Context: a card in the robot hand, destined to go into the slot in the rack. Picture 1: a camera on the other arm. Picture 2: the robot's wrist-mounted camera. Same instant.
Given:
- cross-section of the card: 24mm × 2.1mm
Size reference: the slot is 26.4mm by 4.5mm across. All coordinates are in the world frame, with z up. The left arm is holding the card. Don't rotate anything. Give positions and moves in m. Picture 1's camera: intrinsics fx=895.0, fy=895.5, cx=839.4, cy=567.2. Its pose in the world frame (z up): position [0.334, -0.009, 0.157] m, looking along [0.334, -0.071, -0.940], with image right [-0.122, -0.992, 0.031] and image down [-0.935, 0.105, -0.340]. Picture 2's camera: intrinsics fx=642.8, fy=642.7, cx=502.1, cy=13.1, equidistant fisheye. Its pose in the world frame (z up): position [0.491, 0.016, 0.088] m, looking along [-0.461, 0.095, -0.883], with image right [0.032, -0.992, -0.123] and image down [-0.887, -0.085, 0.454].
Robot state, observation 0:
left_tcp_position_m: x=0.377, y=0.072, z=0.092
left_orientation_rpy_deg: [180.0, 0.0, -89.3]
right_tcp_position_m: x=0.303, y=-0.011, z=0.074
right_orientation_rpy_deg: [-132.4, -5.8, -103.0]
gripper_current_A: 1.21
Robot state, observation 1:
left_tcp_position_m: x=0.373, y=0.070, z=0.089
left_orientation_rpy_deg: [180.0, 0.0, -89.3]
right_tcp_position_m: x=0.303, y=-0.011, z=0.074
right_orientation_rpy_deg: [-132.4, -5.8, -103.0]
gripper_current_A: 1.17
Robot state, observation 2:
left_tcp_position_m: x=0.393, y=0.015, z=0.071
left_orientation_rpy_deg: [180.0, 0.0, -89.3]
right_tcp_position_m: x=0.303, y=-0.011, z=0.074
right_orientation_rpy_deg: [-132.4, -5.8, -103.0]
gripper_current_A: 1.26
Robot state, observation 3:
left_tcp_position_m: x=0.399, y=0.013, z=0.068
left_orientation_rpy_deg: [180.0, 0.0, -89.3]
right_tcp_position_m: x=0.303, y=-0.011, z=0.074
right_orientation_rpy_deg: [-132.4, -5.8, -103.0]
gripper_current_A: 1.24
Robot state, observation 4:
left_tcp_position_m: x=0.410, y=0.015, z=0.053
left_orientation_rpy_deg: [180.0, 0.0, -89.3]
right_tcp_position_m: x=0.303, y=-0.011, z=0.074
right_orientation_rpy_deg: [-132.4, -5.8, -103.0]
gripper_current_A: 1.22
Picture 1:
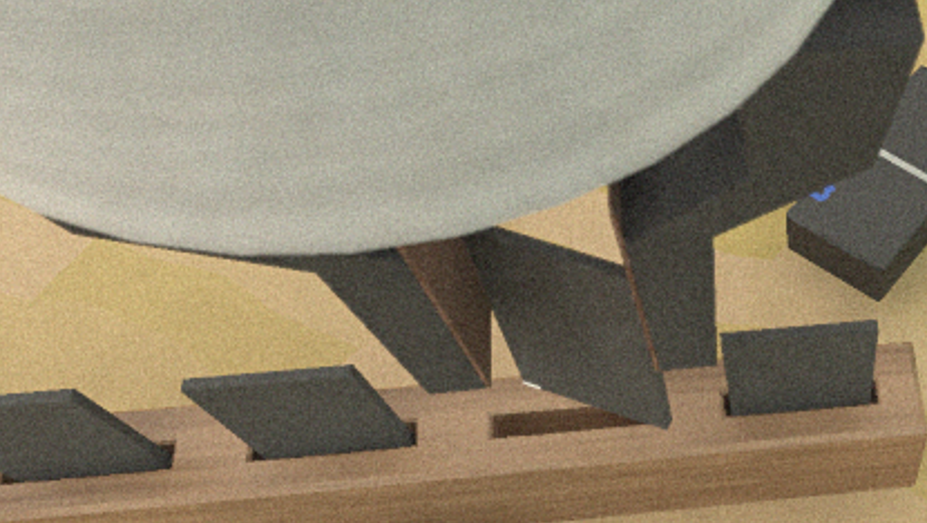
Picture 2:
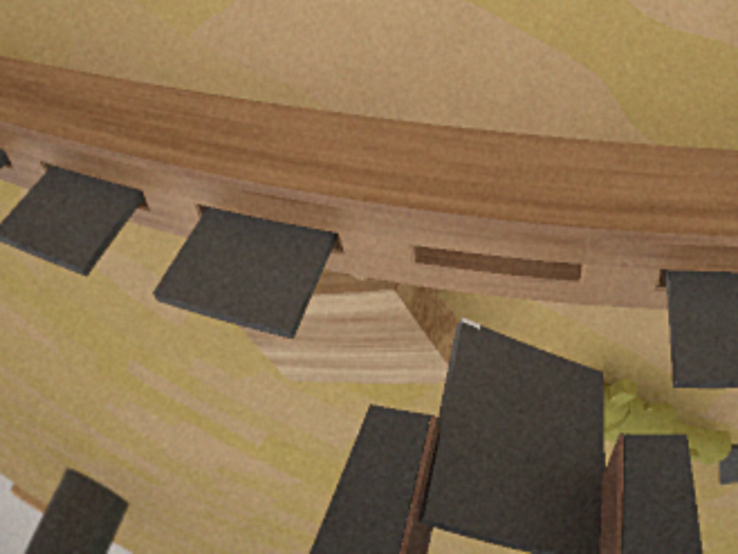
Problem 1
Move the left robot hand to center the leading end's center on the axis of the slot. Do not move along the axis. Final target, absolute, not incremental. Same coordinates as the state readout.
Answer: x=0.415, y=0.022, z=0.053

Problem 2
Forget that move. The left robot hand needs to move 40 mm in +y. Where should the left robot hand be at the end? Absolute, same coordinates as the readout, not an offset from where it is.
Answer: x=0.410, y=0.055, z=0.053
